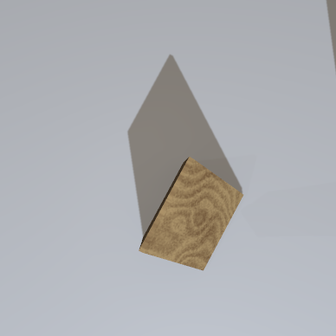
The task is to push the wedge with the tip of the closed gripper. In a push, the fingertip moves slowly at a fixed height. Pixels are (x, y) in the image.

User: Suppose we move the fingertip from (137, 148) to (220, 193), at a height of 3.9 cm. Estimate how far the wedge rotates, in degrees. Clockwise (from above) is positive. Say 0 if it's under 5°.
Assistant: 52
